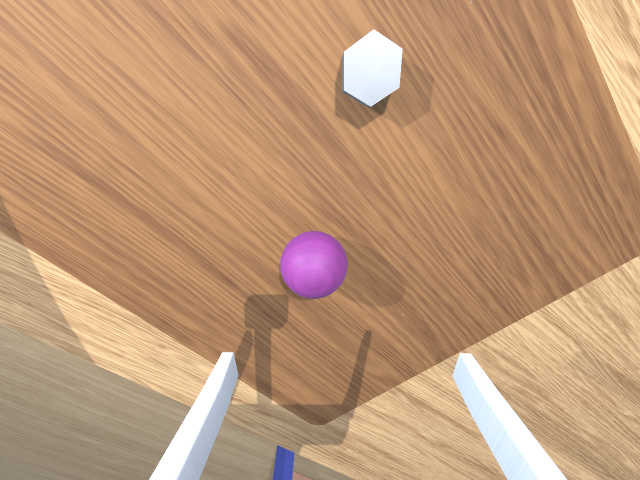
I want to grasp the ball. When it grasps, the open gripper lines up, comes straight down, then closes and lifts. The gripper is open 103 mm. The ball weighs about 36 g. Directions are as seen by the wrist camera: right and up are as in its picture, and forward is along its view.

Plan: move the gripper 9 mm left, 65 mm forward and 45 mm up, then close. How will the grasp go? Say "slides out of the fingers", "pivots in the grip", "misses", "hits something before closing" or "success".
success

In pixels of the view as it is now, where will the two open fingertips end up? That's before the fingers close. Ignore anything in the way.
(251, 259) and (396, 258)

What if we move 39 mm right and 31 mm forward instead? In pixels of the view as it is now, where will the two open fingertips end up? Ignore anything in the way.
(318, 339) and (495, 340)

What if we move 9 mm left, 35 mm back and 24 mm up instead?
(176, 342) and (482, 343)

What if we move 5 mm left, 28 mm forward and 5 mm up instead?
(243, 333) and (422, 333)

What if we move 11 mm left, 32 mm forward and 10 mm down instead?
(234, 355) and (408, 356)

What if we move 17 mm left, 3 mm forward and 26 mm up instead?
(203, 308) and (417, 308)

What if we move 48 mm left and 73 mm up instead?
(134, 209) and (353, 208)

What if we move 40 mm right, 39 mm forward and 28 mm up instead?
(320, 289) and (488, 289)

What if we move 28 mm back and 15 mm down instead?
(211, 440) and (495, 443)
